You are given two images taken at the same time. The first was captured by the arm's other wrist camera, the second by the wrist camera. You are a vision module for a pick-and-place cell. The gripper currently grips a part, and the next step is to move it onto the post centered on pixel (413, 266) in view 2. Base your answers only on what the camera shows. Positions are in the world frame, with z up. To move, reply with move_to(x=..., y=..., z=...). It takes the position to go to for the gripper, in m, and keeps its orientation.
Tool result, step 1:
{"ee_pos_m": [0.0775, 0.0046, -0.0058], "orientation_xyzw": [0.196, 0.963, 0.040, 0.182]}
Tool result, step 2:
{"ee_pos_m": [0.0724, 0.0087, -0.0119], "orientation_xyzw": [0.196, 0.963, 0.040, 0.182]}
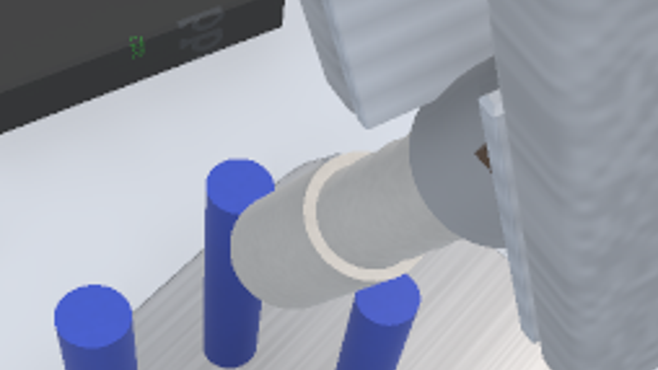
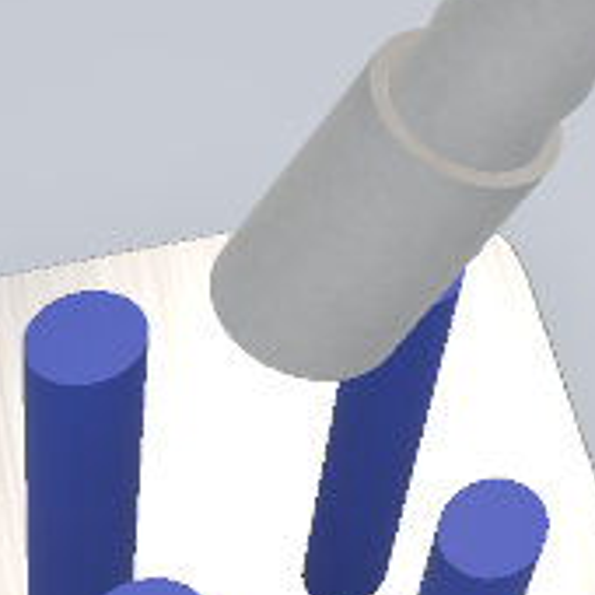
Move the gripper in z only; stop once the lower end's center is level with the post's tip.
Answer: move_to(x=0.0724, y=0.0087, z=-0.0195)

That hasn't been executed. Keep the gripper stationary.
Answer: move_to(x=0.0724, y=0.0087, z=-0.0119)
